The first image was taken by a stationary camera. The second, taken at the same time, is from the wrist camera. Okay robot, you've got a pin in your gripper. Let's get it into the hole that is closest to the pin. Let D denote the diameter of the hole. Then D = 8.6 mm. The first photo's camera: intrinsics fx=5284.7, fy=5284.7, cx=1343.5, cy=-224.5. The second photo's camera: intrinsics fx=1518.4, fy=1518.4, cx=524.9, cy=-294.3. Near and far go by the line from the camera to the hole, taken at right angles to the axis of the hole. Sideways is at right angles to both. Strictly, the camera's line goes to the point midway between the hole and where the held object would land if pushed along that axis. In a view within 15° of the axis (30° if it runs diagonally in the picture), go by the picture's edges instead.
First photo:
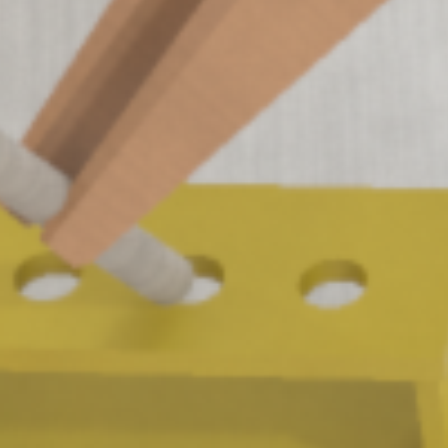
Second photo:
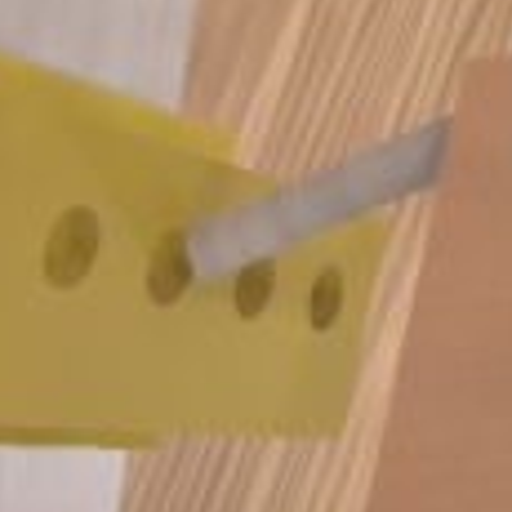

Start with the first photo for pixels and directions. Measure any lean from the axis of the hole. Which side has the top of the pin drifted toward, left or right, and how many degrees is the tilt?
Left, 17°

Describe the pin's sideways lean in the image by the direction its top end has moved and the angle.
Left, 17°

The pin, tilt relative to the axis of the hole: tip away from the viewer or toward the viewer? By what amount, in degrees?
Away, 29 degrees

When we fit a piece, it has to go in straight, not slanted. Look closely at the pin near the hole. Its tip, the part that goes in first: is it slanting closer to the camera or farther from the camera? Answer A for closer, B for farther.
B

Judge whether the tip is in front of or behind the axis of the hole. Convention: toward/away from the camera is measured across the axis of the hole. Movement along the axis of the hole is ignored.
In front

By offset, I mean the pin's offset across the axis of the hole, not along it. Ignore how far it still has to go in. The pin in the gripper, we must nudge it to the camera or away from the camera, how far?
Away from the camera, 1 mm.
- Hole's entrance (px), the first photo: (190, 279)
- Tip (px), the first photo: (168, 280)
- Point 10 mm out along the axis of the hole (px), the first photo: (180, 222)
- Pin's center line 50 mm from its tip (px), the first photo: (24, 182)
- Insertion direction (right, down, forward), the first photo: [-0.02, 0.77, 0.64]
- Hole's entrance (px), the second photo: (171, 267)
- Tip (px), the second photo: (200, 252)
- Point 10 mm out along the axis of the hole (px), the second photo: (242, 282)
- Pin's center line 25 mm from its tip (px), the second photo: (393, 169)
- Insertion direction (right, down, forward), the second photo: [-0.90, -0.01, 0.43]
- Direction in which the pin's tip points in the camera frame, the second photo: [-0.91, 0.41, 0.06]
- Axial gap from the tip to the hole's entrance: 2 mm
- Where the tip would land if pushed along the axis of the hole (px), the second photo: (186, 250)
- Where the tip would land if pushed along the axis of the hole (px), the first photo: (170, 291)

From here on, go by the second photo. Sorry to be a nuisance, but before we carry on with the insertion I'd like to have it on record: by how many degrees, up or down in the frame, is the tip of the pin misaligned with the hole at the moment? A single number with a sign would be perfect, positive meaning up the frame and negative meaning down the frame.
-31°

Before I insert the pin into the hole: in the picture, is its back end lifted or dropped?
Lifted
